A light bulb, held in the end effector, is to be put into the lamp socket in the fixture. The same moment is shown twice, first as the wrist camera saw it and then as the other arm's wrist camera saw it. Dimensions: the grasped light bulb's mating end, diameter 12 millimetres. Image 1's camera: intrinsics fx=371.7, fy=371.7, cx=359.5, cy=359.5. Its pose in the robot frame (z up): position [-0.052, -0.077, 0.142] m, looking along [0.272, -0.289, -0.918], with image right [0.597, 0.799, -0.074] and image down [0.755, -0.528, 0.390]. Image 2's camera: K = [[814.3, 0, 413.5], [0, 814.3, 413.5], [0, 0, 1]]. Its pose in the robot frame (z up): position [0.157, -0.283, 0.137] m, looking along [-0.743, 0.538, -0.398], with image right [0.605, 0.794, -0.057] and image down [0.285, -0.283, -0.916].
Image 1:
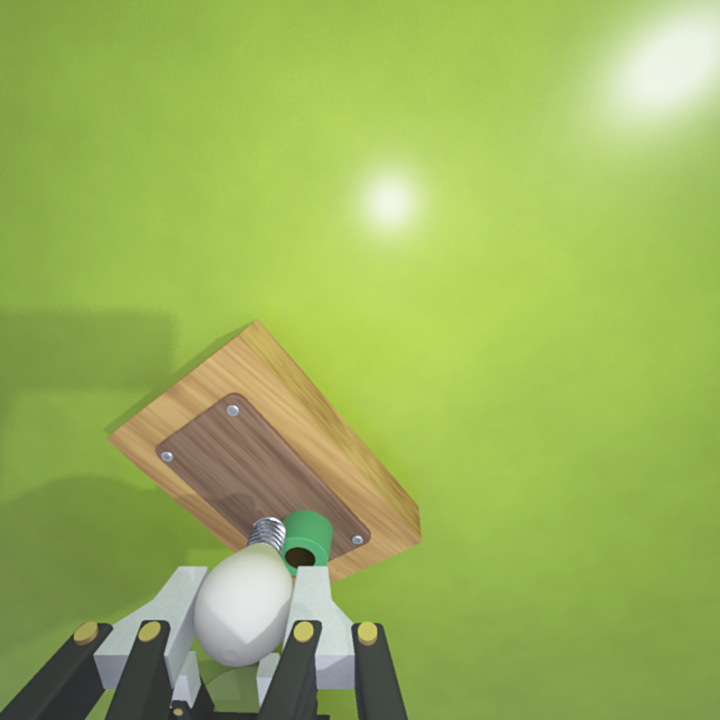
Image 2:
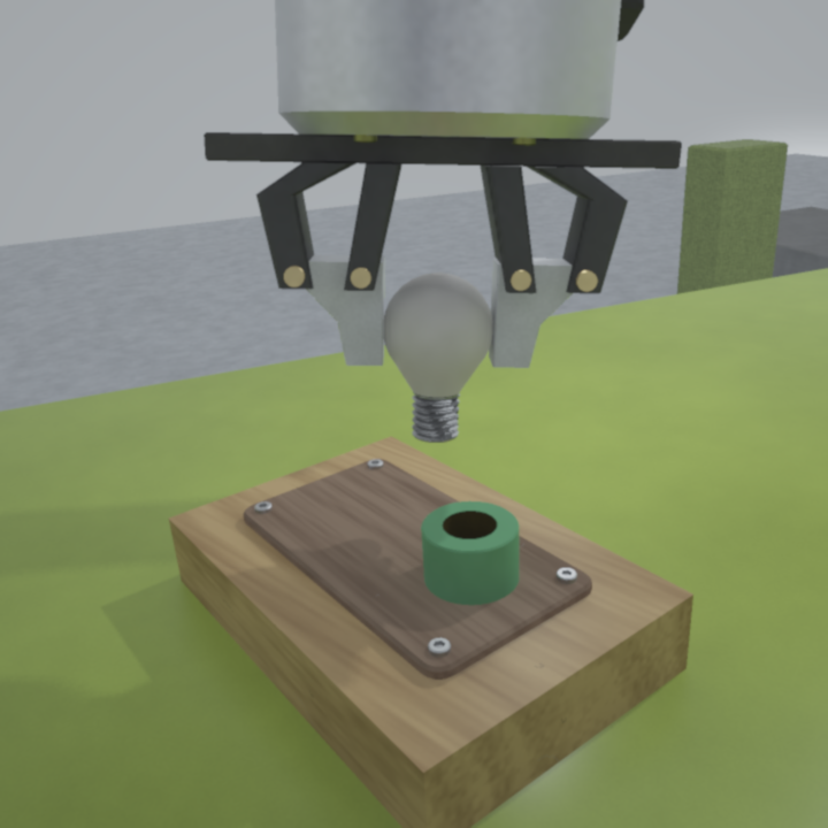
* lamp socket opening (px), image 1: [300, 558]
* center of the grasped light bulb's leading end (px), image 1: [269, 529]
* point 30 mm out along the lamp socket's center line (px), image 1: [279, 639]
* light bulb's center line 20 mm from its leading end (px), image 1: [254, 580]
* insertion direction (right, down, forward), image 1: [0.07, -0.39, 0.92]
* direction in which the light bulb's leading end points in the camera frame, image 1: [0.00, -0.31, 0.95]
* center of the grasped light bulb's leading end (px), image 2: [434, 435]
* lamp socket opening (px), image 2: [469, 524]
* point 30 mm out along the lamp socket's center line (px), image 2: [465, 403]
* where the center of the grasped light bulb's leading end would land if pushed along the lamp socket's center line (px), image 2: [436, 472]
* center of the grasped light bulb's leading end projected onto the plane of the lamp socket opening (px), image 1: [278, 506]
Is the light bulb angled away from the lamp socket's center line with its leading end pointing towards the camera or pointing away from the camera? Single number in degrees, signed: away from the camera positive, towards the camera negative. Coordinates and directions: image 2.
-5
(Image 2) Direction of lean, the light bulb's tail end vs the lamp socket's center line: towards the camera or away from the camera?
away
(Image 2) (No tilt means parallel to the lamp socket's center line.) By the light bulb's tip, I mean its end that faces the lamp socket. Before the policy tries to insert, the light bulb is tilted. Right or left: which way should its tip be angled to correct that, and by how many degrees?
Right, 4 degrees
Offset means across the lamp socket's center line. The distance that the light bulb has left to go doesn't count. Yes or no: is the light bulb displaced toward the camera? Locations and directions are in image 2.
No
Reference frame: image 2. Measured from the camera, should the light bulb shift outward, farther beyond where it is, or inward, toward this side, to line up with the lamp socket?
Inward
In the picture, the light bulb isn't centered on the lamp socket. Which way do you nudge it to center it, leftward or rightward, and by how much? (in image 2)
Rightward, 7.4 mm
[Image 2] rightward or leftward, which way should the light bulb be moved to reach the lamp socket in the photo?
rightward
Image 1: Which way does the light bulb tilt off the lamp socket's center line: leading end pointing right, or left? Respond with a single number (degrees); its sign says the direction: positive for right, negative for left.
-3
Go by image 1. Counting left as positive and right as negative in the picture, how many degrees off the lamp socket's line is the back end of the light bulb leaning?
-3°
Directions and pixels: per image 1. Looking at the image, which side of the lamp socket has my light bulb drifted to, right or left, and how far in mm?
Left, 13.9 mm
